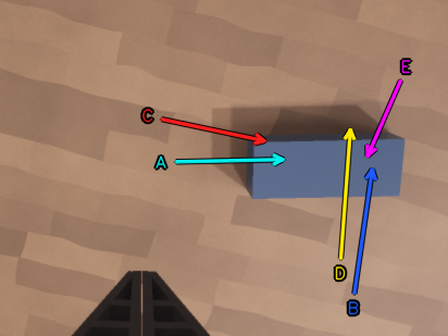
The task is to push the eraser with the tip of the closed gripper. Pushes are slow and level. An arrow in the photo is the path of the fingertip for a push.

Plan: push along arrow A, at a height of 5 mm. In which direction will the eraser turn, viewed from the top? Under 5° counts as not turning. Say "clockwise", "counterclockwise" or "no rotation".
no rotation
